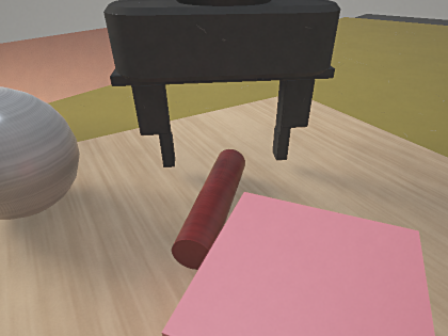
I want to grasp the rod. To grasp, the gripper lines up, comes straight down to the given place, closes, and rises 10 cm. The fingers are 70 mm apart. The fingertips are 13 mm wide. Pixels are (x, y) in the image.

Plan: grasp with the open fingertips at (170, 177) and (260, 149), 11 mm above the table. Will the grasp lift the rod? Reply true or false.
false
